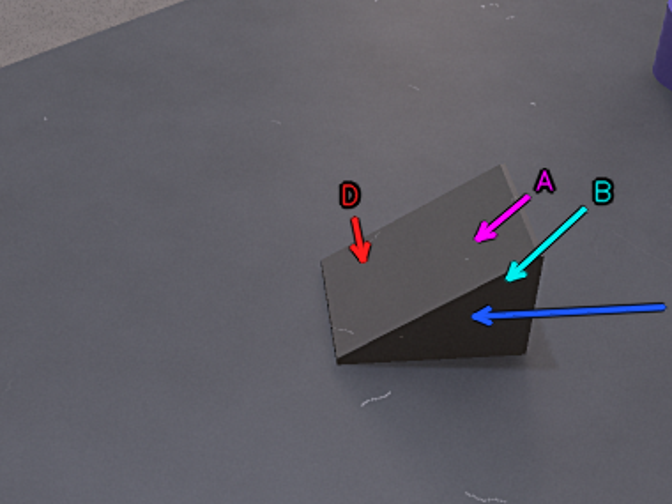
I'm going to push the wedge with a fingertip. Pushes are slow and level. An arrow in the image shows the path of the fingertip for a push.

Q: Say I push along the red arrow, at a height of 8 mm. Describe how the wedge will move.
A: It slides, and turns counterclockwise by about 20° (seen from above).
